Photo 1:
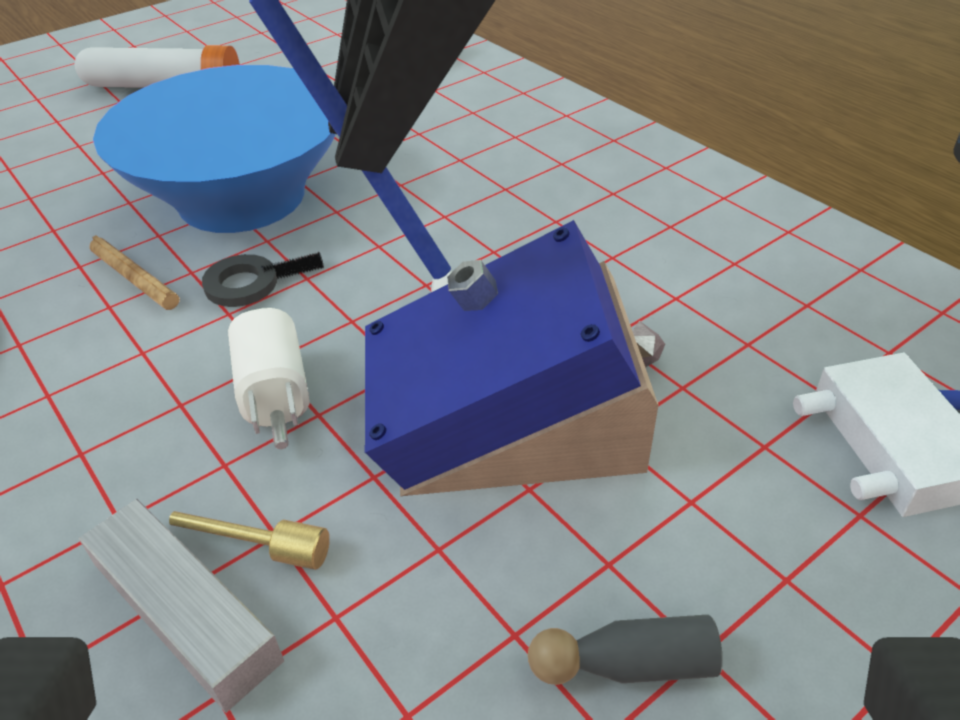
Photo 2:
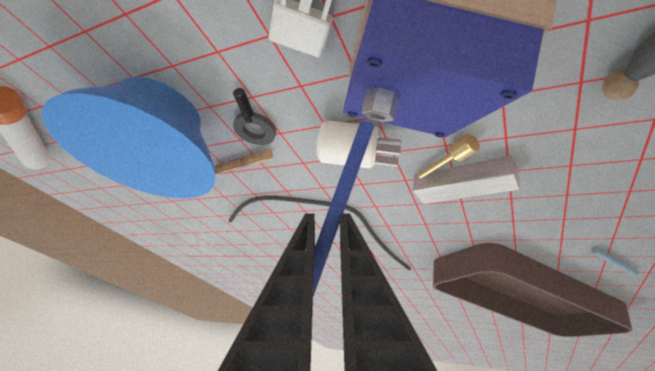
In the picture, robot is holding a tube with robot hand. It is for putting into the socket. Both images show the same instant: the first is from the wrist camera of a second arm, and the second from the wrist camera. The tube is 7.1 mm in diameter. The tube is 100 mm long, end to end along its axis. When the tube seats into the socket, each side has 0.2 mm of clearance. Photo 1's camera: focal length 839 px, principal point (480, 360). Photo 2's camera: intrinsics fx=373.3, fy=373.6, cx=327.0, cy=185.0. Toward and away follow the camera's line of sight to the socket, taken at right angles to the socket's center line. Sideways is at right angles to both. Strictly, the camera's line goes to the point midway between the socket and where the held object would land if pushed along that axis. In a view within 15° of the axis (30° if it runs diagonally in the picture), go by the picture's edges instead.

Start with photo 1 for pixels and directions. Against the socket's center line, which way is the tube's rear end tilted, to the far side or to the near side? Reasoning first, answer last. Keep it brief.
Tip at (442, 272)
50 mm back along its center line: (360, 148)
If it were straight, that would be at (356, 159)
The difference has a component of 7.8 px to the far side
At about 1.36 px/mm, that's 7.8 / 1.36 = 5.7 mm
Its rear end leans asin(5.7 / 50) = 7° that way, so its tip points to the near side
Answer: far side

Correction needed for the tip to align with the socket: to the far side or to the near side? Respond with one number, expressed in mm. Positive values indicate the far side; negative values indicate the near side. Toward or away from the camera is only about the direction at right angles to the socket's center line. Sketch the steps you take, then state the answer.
Photo 1: tip at (442, 272), socket at (464, 274)
Photo 2: tip at (367, 124), socket at (377, 117)
Let g be the gap along the axis, d the offset away from photo 1's camera, and s the offset to the right in photo 1
s ≈ -5.6 mm
In photo 1 it looks 4.9 mm out along the axis: 0.83 g + 0.56 d + 0.01 s = 4.9
In photo 2 it looks -4.0 mm across the axis (right is positive): -0.98 d - 0.19 s = -4.0
Solving: g = 2.5 mm, d = 5.2 mm
Answer: -5.2

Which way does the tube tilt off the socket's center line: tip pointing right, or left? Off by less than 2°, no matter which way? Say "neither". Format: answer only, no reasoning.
left
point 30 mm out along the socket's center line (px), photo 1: (416, 209)
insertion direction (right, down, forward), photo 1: [0.48, 0.61, 0.63]
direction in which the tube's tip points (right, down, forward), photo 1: [0.47, 0.70, 0.54]
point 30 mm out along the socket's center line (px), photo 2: (363, 181)
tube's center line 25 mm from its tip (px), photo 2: (349, 174)
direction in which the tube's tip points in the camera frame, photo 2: [0.34, -0.93, 0.10]
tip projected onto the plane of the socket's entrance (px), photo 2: (368, 119)
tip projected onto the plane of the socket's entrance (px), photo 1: (445, 277)
